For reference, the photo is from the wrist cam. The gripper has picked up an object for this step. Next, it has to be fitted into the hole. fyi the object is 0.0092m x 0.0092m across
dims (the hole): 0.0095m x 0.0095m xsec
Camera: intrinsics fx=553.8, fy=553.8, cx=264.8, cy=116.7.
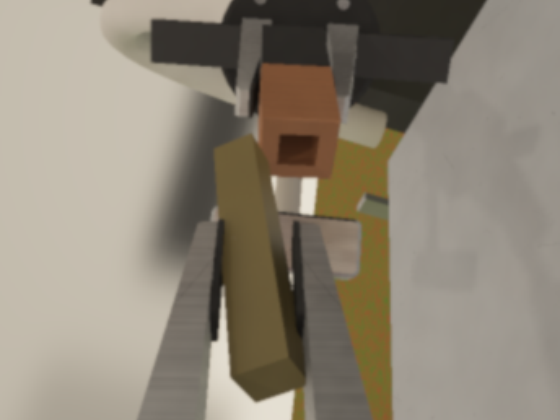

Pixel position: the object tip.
(241, 154)
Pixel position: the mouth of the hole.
(297, 150)
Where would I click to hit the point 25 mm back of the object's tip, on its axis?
(252, 241)
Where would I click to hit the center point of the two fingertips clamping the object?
(258, 234)
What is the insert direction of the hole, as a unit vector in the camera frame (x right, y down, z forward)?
[0.00, -0.59, 0.81]
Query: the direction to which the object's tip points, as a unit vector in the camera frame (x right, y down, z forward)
[-0.12, -0.59, 0.80]
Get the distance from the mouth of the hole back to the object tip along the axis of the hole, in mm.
8.3
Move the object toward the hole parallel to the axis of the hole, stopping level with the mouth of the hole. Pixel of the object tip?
(242, 132)
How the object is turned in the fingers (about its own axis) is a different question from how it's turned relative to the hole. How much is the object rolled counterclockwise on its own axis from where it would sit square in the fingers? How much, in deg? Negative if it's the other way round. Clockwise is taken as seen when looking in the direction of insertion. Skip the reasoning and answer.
24.3
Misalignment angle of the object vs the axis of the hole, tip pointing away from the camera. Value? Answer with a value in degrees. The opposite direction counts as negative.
-0.6
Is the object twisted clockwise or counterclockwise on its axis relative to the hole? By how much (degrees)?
26.7° counterclockwise
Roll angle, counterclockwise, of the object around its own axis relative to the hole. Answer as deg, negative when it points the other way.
26.7
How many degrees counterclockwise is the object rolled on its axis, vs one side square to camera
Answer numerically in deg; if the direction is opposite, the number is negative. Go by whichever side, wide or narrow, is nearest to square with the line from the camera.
18.9
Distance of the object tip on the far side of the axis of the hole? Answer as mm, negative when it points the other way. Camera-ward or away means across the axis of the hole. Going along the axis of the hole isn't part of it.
-5.7
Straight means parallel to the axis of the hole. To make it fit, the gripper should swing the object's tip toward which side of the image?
Right
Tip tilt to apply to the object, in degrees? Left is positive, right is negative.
-6.7°
